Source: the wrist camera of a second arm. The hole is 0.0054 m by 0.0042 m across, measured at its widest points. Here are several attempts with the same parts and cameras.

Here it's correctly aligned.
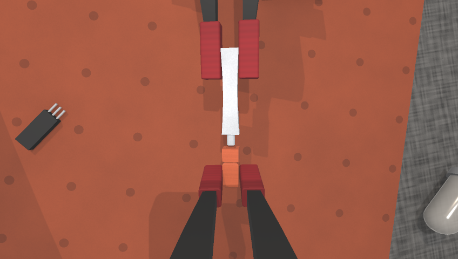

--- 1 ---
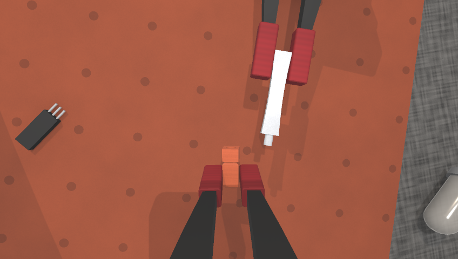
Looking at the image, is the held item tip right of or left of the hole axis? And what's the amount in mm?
20.9 mm right
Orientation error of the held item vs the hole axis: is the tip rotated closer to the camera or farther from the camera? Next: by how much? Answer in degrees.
8 degrees closer
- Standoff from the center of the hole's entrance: 1.4 mm

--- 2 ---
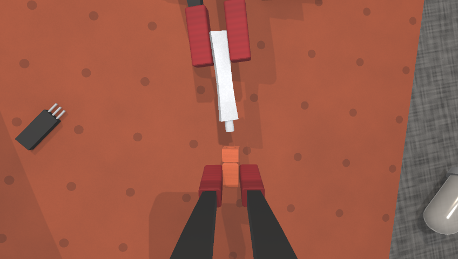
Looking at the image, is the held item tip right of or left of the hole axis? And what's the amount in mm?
0.4 mm left
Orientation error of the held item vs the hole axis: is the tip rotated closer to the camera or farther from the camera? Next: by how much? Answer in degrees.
1 degree closer
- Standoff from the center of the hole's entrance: 10.1 mm
